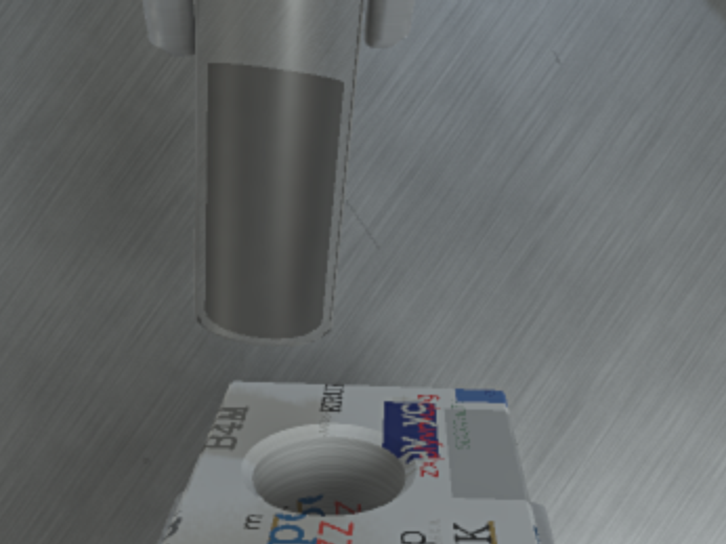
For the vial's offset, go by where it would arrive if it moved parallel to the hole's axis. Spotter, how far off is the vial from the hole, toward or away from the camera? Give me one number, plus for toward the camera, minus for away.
-15.7 mm
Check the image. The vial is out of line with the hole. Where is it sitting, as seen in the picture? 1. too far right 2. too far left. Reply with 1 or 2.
2
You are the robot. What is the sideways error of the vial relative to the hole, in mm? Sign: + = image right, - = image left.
-10.8 mm
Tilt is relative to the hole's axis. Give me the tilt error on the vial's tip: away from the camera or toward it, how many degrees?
Toward the camera, 2.1°
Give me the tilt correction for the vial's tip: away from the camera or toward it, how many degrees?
Away from the camera, 2.1°
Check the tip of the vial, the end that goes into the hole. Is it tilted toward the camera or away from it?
Toward the camera
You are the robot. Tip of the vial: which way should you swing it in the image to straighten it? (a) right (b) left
a
